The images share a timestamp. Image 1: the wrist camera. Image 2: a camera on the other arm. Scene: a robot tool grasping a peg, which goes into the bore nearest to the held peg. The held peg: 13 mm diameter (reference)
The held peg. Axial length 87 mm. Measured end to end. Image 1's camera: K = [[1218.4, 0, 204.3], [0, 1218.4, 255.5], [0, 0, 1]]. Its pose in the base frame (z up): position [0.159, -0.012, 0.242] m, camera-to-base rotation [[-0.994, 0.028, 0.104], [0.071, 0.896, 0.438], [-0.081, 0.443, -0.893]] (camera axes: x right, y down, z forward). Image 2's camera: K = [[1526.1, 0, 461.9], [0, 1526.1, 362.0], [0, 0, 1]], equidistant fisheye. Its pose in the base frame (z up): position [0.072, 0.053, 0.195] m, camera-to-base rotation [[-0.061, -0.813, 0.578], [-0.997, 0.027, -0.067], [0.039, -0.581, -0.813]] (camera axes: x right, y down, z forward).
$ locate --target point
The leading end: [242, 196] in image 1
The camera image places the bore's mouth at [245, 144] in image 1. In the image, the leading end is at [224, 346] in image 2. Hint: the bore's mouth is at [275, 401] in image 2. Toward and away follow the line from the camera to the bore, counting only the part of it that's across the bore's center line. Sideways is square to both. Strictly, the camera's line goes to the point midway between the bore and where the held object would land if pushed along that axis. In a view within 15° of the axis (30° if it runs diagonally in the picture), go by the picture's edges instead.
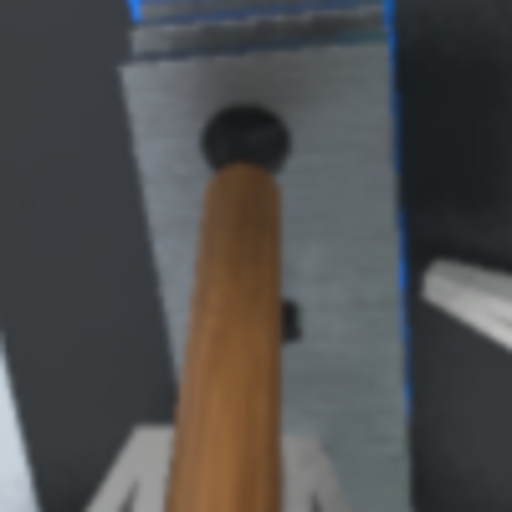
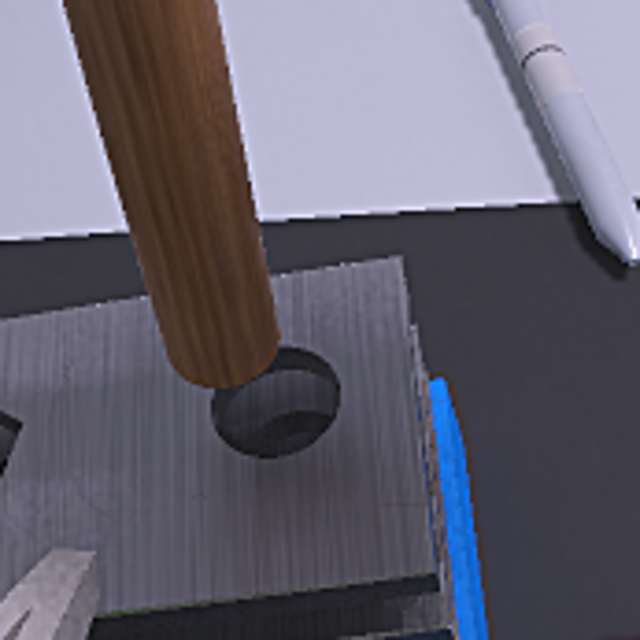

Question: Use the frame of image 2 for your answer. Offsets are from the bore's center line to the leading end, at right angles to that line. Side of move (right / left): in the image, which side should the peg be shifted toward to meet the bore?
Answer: Right

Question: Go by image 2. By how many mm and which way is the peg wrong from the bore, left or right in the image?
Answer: 3.2 mm left

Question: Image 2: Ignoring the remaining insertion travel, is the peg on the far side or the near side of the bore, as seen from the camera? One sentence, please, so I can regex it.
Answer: It is on the far side.

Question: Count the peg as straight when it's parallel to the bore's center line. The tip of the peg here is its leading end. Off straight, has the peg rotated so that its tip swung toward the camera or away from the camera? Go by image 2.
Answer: Away from the camera

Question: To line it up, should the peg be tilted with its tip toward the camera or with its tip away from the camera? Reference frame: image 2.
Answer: Tilt it 2° with its tip toward the camera.

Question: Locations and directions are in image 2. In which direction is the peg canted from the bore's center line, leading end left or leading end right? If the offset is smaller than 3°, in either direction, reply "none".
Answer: left

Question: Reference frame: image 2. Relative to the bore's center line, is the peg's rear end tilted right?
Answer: yes

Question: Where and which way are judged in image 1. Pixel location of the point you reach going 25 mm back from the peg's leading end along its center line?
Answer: [238, 272]

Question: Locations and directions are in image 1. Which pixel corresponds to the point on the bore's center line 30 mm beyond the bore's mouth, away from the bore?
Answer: [238, 241]

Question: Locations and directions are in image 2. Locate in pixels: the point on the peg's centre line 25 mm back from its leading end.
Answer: [188, 203]

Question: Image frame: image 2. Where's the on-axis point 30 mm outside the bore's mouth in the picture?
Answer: [216, 241]

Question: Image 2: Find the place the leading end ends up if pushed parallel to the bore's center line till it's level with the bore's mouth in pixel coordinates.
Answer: [247, 402]

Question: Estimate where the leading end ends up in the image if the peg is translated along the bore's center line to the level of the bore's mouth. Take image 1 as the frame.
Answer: [245, 161]
